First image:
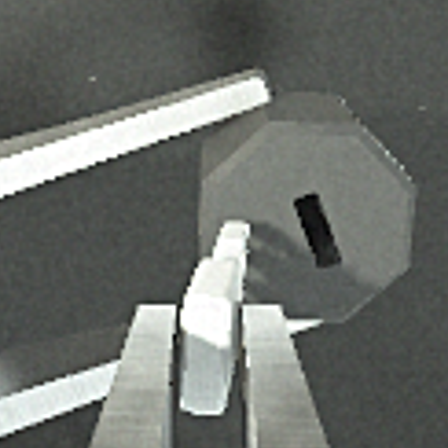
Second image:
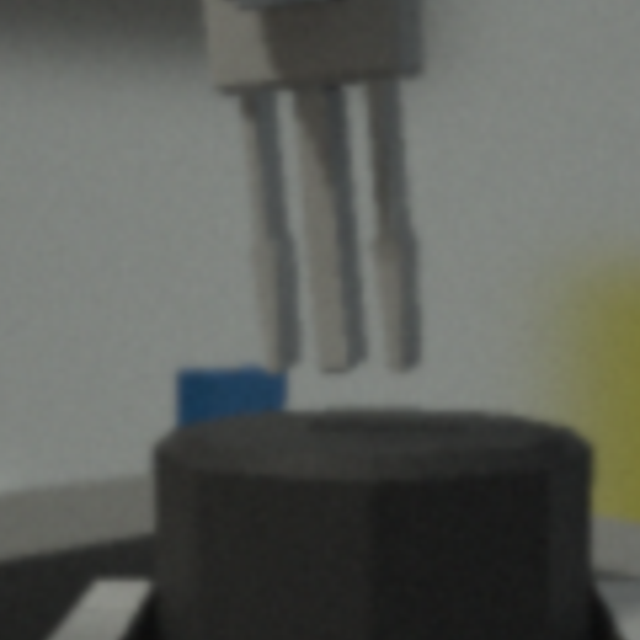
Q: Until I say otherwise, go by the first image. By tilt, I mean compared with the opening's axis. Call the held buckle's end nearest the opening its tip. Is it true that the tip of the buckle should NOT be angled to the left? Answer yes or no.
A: no

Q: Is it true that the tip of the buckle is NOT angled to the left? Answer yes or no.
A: yes

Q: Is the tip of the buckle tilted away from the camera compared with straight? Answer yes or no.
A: yes

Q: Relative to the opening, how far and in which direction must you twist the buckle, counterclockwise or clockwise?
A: Twist it 24° counterclockwise.

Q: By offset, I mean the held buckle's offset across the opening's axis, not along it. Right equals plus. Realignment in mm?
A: 19.8 mm

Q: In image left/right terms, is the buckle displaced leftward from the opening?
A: Yes

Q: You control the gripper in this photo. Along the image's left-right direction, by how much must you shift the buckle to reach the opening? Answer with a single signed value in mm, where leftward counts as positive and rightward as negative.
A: -19.8 mm
